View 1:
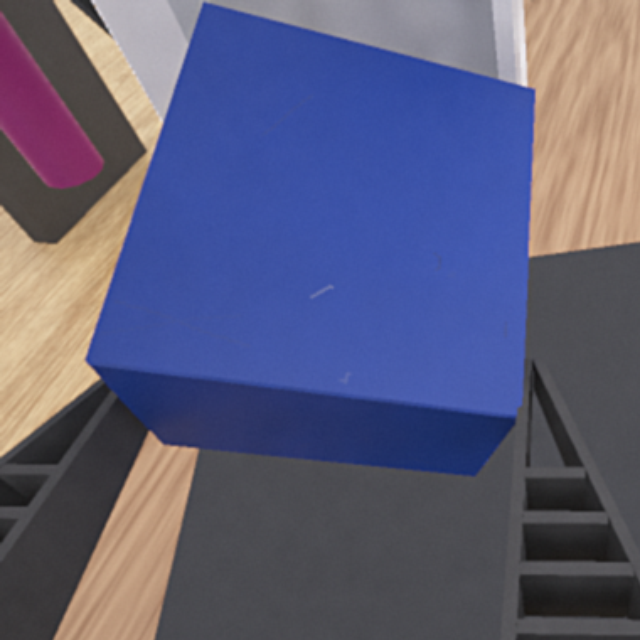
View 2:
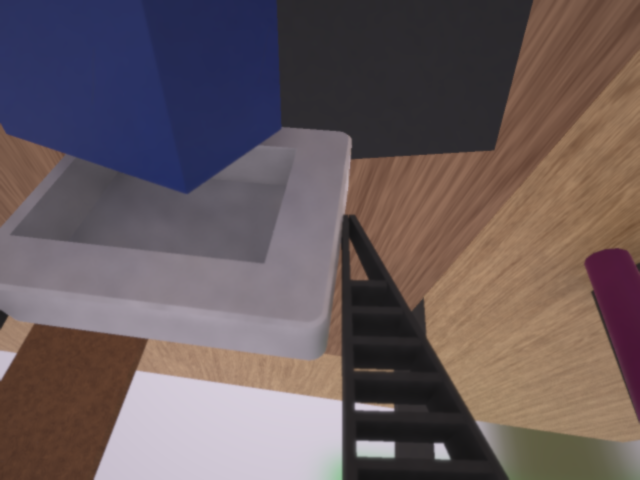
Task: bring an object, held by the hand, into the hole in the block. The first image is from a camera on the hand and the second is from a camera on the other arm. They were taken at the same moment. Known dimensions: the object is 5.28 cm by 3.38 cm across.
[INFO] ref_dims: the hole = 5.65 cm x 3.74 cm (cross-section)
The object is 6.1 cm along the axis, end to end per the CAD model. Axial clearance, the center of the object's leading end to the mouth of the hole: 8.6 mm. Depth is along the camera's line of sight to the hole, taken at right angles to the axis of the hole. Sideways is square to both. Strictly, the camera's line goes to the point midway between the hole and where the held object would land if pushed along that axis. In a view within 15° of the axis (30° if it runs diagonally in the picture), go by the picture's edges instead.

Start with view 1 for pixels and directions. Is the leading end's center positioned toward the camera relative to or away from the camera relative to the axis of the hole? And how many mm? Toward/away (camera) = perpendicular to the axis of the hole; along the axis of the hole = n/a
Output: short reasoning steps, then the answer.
View 1: leading end at (376, 123), hole at (343, 51)
View 2: leading end at (149, 132), hole at (167, 187)
Let g be the gap along the axis, d the offset away from view 1's camera, and s the offset to the right in view 1
s ≈ 9.3 mm
In view 1 it looks 8.2 mm out along the axis: 0.52 g + 0.85 d - 0.06 s = 8.2
In view 2 it looks 13.3 mm out along the axis: 0.77 g + 0.22 d + 0.59 s = 13.3
Solving: g = 8.7 mm, d = 5.0 mm
Answer: Away, 5.0 mm

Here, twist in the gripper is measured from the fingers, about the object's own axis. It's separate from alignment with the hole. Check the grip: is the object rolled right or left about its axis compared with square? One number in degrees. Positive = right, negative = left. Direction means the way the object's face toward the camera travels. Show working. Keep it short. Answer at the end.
Across its leading end, its midline runs from (223, 88) to (512, 155)
Square in the fingers, that would run from (238, 124) to (516, 123)
So it's rolled about 18° right
Answer: +18

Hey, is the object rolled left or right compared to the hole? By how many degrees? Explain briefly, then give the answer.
Across its leading end, its midline runs from (223, 88) to (512, 155)
Matched to the hole, that would run from (238, 124) to (516, 123)
So it's rolled about 18° right
Answer: Right, 18°

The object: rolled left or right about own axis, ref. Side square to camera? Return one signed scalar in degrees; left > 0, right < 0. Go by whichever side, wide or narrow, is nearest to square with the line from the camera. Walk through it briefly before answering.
Across its leading end, its midline runs from (223, 88) to (512, 155)
Square to the camera, that would run from (221, 78) to (509, 162)
So it's rolled about 5° left
Answer: +5

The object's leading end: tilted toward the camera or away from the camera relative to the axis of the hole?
Toward

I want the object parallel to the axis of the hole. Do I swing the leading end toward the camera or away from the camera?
Away

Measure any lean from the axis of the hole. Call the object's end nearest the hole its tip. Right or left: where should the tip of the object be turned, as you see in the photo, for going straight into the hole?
right

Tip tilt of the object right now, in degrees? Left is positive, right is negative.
+6°

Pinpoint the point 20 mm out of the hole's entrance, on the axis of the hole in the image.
(318, 113)

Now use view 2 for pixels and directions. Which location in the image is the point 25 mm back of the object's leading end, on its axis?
(115, 10)

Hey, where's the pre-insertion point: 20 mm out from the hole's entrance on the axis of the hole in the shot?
(134, 113)

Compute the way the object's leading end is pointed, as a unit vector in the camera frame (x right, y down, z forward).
[-0.03, 0.77, 0.64]

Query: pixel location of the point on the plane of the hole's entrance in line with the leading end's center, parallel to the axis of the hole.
(161, 161)

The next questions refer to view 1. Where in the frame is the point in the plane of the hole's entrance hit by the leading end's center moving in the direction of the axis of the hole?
(383, 98)

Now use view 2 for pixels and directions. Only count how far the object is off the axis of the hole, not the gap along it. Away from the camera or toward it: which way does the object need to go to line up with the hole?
toward

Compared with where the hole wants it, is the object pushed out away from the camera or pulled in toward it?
Pushed out
